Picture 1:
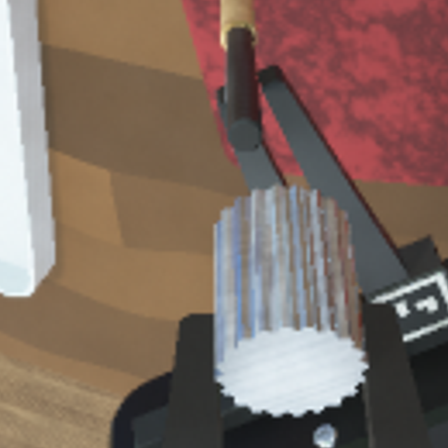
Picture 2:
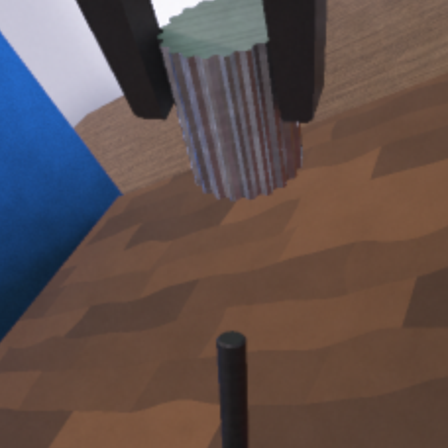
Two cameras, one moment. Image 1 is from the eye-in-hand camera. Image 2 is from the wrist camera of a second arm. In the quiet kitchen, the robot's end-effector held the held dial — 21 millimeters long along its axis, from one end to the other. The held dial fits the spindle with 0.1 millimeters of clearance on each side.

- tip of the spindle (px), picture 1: [245, 136]
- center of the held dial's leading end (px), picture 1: [282, 231]
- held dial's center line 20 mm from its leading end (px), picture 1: [291, 368]
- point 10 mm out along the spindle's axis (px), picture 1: [247, 163]
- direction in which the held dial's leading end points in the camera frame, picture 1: [-0.04, -0.67, 0.74]
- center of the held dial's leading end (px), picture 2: [247, 165]
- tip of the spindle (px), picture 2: [231, 337]
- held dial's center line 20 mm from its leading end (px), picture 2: [223, 28]
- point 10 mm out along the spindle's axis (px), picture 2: [229, 288]
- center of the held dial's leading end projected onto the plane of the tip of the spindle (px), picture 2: [250, 340]
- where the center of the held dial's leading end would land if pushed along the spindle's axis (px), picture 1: [270, 135]
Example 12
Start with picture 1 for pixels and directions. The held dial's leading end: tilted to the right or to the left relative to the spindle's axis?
right
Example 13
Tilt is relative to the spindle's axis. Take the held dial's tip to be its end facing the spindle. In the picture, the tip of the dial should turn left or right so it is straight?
left
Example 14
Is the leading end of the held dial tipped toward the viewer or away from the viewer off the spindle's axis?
toward
